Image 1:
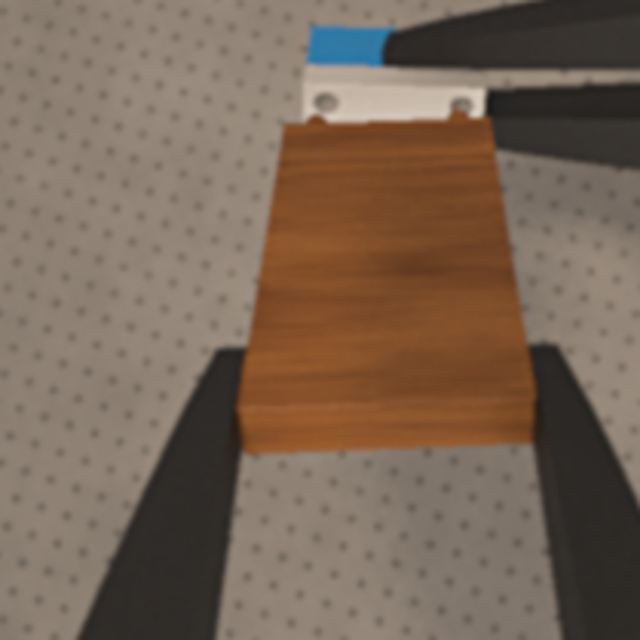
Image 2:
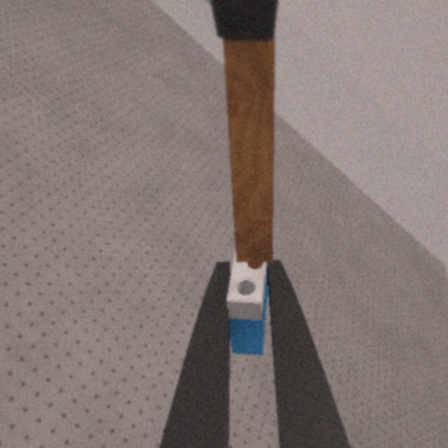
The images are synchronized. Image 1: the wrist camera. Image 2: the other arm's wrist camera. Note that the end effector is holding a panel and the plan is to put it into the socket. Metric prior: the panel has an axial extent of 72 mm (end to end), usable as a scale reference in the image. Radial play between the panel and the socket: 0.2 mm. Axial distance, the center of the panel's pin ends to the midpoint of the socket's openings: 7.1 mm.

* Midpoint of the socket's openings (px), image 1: (394, 106)
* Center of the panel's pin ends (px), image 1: (387, 119)
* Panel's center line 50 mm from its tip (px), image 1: (387, 305)
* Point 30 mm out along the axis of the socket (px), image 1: (395, 201)
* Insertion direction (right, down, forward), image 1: [-0.03, -0.50, 0.87]
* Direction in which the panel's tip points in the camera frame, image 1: [-0.03, -0.49, 0.87]
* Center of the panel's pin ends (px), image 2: (256, 225)
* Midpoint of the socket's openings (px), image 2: (250, 246)
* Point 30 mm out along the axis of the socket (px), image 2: (246, 160)
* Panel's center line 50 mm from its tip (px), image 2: (252, 51)
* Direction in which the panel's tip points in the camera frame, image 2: [0.00, 0.80, 0.60]
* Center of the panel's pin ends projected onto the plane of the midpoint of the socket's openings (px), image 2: (256, 243)
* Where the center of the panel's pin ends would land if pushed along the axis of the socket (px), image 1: (387, 99)

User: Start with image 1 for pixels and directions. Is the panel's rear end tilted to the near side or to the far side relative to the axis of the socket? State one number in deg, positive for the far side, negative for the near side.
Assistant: -0.6

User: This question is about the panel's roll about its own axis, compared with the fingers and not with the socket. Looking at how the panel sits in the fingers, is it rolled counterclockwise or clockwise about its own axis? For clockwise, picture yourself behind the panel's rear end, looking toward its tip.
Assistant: Counterclockwise

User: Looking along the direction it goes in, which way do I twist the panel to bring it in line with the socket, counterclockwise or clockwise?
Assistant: Twist it 4.2° clockwise.

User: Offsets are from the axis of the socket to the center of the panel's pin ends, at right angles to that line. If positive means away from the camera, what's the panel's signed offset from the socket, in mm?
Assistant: -1.6 mm

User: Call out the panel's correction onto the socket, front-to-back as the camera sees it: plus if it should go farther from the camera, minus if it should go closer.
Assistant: +1.6 mm

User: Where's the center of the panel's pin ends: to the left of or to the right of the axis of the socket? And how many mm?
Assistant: Left, 1.2 mm

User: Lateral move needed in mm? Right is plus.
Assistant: 1.2 mm
